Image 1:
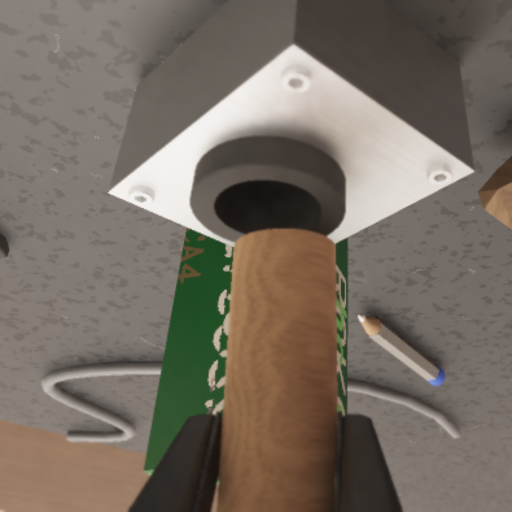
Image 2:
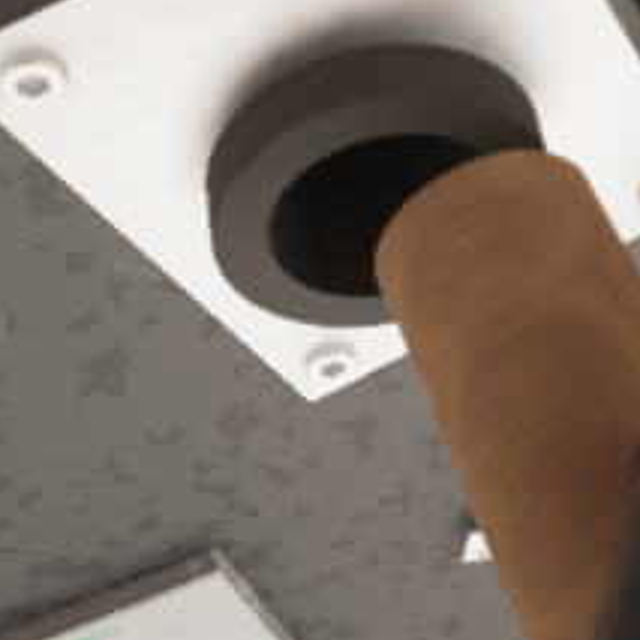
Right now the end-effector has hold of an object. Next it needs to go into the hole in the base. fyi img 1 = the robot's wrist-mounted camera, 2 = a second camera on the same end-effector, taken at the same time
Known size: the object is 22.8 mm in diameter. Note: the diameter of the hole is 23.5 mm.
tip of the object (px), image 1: (285, 247)
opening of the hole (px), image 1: (268, 210)
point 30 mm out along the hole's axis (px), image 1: (256, 343)
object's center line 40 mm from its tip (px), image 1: (280, 440)
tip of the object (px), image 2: (487, 232)
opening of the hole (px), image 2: (390, 218)
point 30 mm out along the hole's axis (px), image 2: (441, 469)
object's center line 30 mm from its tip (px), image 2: (604, 476)
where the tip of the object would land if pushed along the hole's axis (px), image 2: (479, 200)
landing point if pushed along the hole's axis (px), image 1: (286, 230)

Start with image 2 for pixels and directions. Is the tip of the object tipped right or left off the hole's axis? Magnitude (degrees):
left, 8.5 degrees

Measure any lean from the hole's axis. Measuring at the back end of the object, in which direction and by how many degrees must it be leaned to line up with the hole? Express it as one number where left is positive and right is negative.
+8.5°

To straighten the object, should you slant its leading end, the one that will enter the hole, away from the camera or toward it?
away

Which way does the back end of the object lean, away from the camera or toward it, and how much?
Away from the camera, 2.9 degrees.

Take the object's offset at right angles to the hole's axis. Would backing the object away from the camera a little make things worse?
Yes

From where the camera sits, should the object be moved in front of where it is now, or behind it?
in front

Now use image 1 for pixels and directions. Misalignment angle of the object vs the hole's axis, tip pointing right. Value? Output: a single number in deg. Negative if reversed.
-2.5

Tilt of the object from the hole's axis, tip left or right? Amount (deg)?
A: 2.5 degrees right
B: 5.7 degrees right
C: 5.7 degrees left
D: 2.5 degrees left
D

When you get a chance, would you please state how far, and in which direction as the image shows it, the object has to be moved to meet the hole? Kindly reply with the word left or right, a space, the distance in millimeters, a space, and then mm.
left 4 mm

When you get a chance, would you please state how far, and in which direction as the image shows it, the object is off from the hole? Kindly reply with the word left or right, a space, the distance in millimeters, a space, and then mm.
right 4 mm
